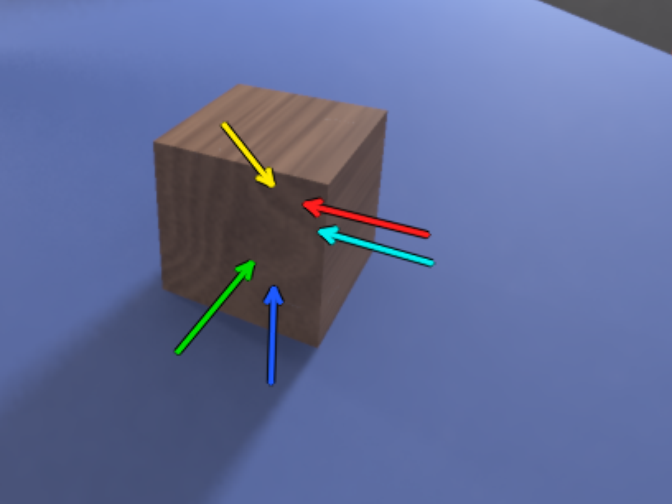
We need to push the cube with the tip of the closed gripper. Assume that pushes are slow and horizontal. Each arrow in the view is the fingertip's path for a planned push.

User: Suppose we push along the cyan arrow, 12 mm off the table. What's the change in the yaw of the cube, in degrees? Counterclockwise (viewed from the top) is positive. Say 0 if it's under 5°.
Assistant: 18
